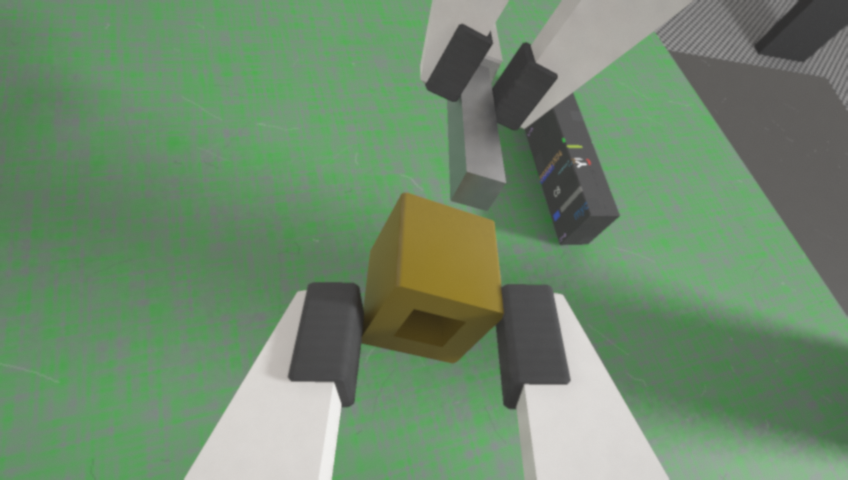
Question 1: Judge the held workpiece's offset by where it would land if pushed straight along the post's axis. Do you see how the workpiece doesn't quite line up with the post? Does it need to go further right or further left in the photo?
It needs to go further right.

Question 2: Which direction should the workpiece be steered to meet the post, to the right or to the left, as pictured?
It should be steered to the right.

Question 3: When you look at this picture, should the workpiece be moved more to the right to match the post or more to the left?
right

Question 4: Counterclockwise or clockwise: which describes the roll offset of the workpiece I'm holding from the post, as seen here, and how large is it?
Clockwise, 4°.

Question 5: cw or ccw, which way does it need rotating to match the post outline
ccw

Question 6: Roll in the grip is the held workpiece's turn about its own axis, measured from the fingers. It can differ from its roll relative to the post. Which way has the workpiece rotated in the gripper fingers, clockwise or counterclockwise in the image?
Clockwise
